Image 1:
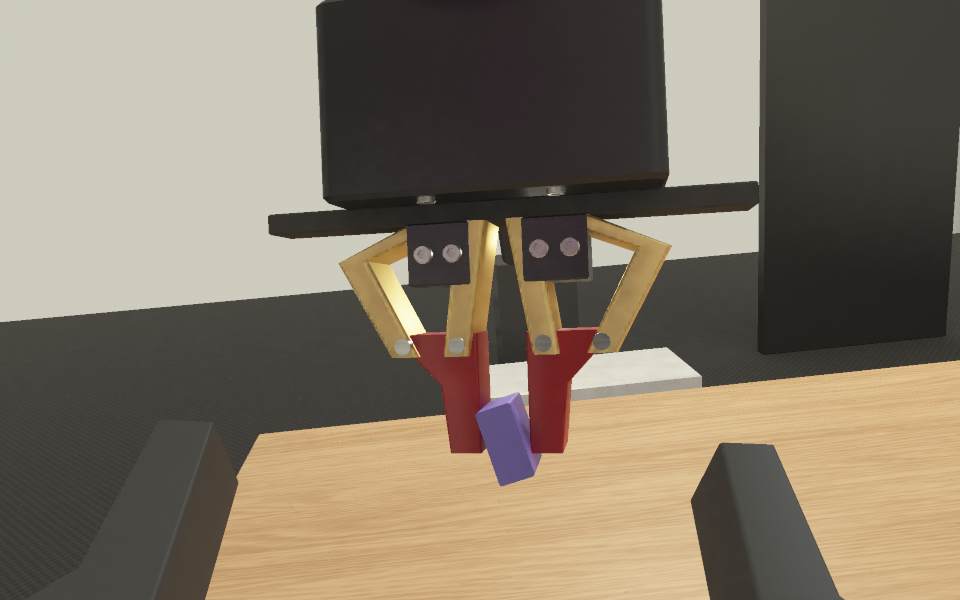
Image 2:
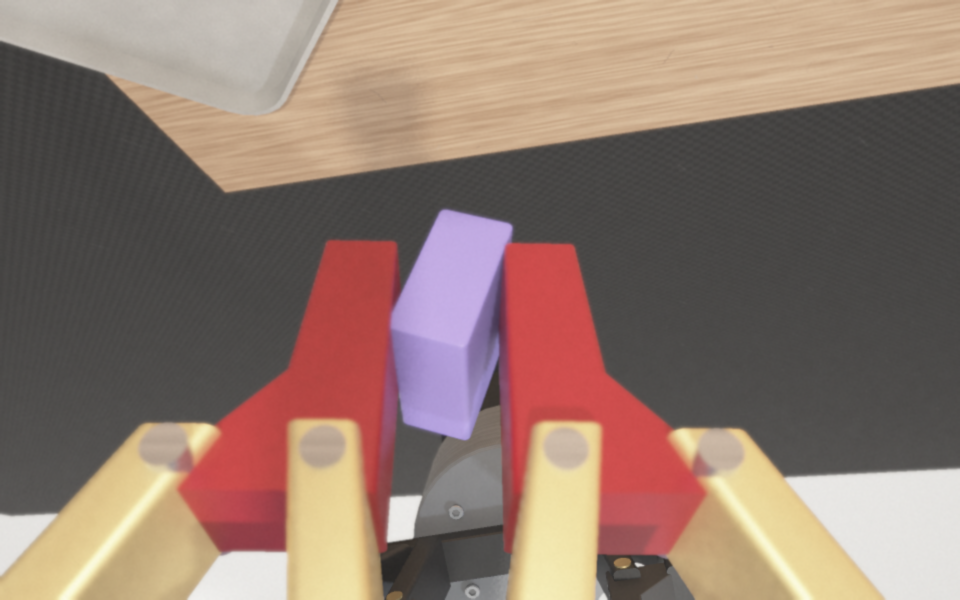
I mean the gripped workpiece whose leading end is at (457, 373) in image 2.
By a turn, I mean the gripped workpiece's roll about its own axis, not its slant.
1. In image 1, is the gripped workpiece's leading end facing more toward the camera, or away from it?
toward

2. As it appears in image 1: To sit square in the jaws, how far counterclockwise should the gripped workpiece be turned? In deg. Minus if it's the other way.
-17.4

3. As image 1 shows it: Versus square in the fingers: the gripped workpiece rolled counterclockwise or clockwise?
counterclockwise

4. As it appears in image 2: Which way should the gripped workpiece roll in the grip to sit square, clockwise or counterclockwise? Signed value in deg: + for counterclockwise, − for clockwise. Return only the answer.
+17.4
